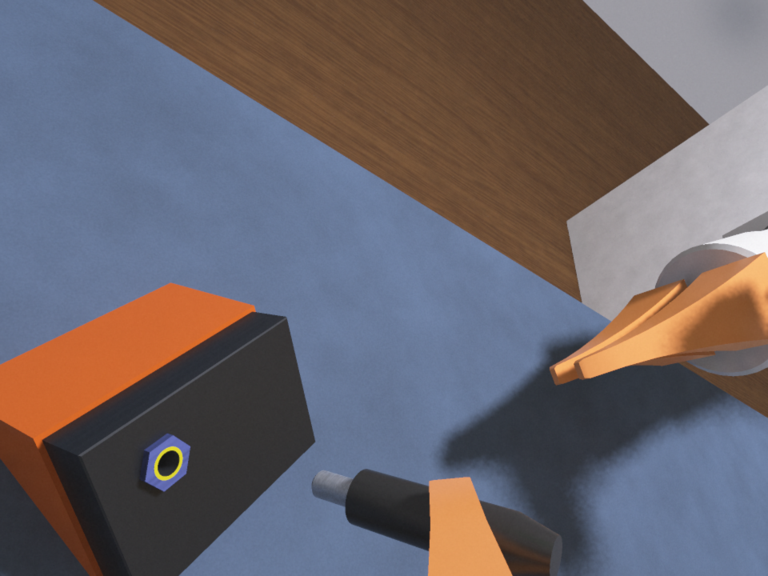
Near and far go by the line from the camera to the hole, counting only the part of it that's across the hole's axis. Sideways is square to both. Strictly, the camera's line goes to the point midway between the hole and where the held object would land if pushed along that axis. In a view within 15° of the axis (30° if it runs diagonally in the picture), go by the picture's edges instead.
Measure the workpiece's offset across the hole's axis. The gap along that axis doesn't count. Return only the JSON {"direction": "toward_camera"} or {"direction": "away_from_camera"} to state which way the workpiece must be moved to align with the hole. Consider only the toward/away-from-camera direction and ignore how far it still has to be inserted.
{"direction": "toward_camera"}

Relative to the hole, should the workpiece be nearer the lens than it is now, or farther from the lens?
Nearer

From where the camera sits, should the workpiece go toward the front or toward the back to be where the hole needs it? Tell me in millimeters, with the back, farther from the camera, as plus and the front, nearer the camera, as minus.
-4.1 mm

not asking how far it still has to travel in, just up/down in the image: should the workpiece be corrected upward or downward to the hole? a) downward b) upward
a
